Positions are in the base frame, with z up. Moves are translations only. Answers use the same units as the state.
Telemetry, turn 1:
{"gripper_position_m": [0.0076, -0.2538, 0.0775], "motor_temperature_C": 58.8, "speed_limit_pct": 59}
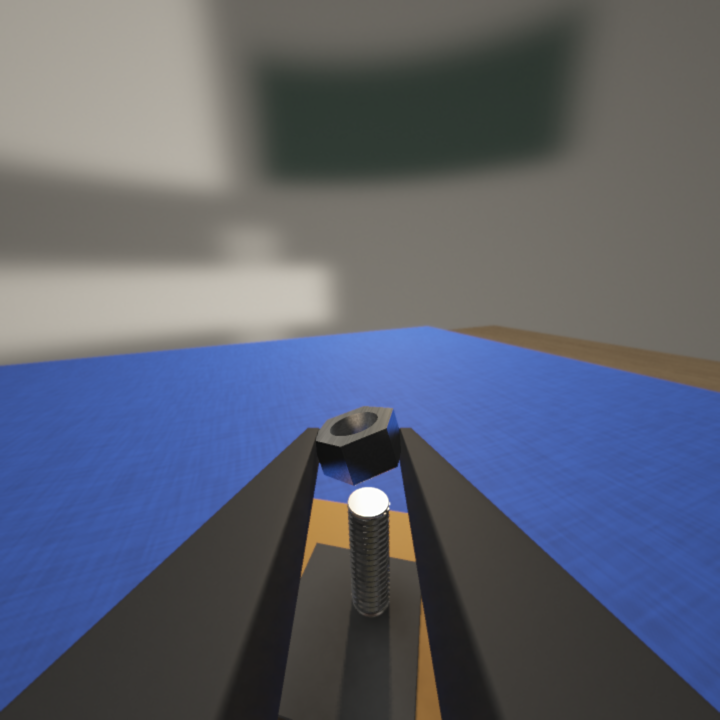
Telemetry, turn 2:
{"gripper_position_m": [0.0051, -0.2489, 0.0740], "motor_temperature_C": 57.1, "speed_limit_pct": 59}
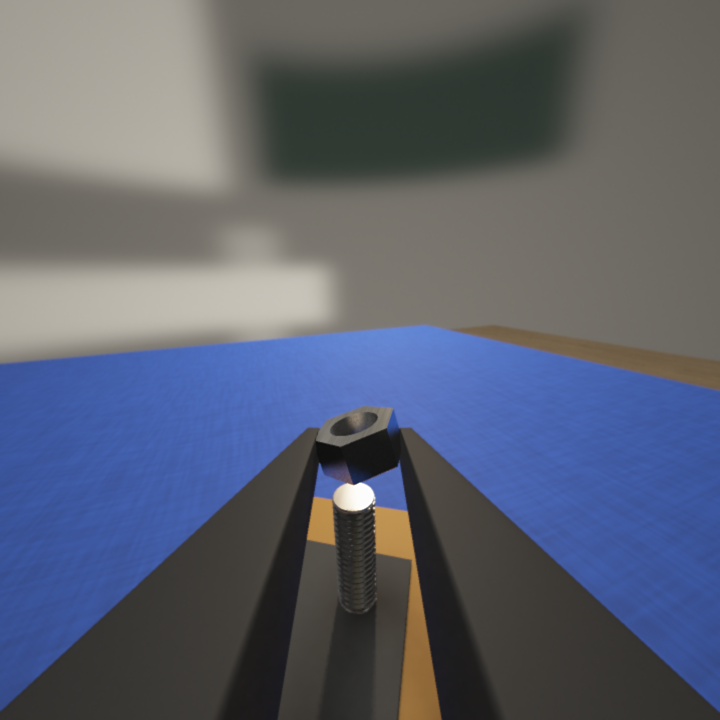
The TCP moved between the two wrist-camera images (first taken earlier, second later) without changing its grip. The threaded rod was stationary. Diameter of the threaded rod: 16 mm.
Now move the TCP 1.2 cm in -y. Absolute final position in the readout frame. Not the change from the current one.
[0.0051, -0.2609, 0.0740]
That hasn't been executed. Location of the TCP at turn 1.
[0.0076, -0.2538, 0.0775]
